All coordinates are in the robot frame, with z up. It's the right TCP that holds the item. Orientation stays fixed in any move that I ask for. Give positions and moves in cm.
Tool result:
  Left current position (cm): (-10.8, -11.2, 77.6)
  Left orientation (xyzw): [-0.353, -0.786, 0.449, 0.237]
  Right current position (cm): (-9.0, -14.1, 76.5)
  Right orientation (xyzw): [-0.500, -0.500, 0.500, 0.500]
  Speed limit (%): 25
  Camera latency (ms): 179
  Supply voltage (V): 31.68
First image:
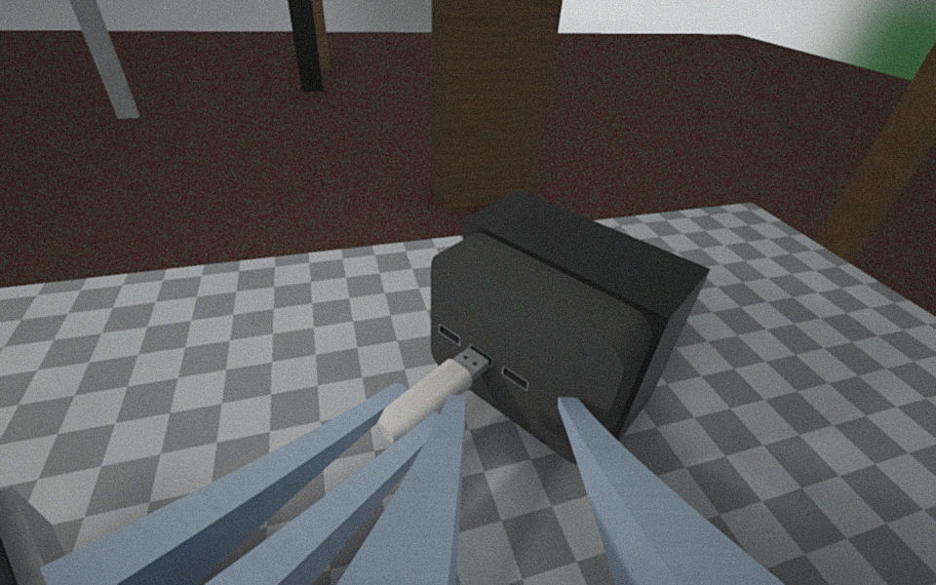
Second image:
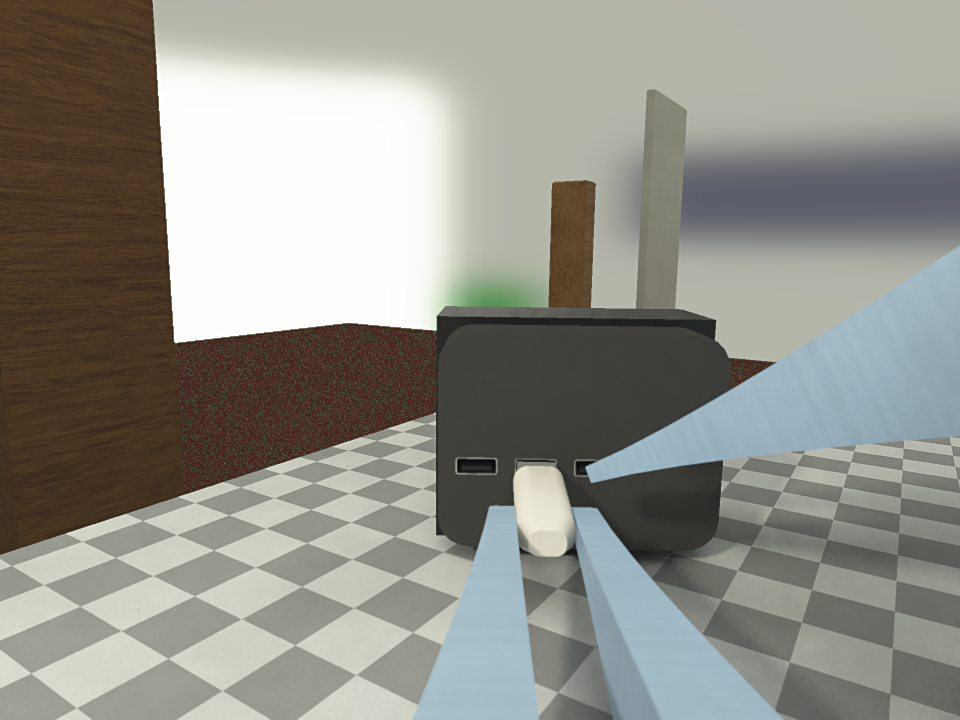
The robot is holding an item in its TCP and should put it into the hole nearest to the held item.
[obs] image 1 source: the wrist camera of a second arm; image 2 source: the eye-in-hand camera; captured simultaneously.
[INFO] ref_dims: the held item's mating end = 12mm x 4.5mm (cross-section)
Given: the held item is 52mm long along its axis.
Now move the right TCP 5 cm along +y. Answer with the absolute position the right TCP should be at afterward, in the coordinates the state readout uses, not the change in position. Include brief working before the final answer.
Now at (-9.0, -14.1, 76.5)
Move by (0.0, 5.0, 0.0)
x: -9.0 + 0.0 = -9.0
y: -14.1 + 5.0 = -9.1
z: 76.5 + 0.0 = 76.5
Final answer: (-9.0, -9.1, 76.5)
